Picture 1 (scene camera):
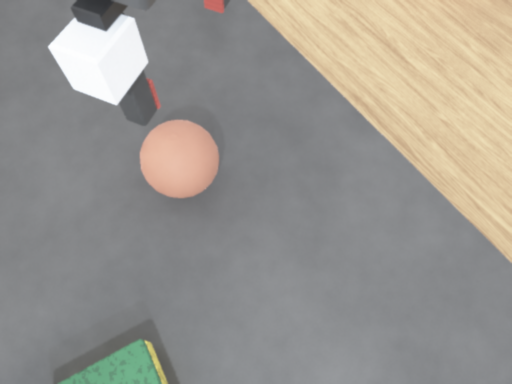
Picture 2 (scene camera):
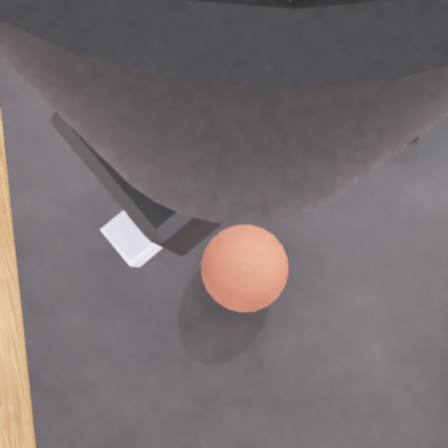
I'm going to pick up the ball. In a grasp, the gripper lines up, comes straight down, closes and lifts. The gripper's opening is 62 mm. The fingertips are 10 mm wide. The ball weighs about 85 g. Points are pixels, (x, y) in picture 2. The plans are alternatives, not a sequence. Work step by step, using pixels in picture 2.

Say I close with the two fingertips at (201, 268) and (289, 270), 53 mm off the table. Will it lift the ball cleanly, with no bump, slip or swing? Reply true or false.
Way in: clear.
The fingers overlap it by 12 mm from their tips.
They meet a corner or a slope.
That's too steep for friction to hold.
Answer: false

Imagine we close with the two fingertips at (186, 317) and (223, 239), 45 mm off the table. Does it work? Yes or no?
Way in: a finger hits the ball at (230, 240).
Answer: No
